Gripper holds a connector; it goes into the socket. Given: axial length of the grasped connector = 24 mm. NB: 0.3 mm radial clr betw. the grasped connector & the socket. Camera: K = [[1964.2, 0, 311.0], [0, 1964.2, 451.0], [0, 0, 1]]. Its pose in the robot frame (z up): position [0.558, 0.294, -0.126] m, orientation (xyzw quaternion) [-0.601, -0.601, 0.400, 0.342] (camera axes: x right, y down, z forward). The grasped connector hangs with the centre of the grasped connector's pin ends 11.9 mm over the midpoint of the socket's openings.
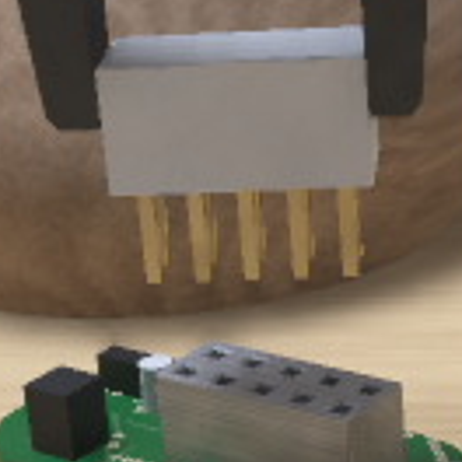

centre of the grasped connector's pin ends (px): x=255, y=268
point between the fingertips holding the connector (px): x=238, y=113
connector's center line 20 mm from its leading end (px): x=238, y=80
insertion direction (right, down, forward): [0.07, 0.89, 0.45]
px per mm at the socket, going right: 9.4
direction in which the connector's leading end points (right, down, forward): [0.07, 0.89, 0.45]
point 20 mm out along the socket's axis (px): x=260, y=200
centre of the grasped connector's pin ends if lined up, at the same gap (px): x=267, y=274
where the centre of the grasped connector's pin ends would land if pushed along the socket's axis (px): x=264, y=372

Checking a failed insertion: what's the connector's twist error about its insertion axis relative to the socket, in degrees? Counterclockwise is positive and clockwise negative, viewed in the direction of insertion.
31°

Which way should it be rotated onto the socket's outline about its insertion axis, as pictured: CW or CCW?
CW

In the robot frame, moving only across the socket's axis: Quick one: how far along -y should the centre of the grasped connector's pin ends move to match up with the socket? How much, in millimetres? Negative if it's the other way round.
-1

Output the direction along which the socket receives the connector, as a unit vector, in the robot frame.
[0.00, 0.00, -1.00]

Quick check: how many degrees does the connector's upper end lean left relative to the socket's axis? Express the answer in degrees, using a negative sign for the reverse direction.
0

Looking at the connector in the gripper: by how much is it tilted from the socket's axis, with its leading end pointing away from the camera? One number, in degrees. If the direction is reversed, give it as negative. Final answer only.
0

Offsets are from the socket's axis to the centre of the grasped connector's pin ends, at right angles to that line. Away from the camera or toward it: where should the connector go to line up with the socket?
Toward it

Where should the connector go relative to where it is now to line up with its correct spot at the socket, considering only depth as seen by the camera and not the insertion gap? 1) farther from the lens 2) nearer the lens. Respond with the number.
2

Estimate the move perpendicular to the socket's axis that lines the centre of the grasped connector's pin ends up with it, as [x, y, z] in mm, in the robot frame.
[1.9, 1.4, 0.0]
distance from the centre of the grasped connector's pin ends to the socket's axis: 2 mm
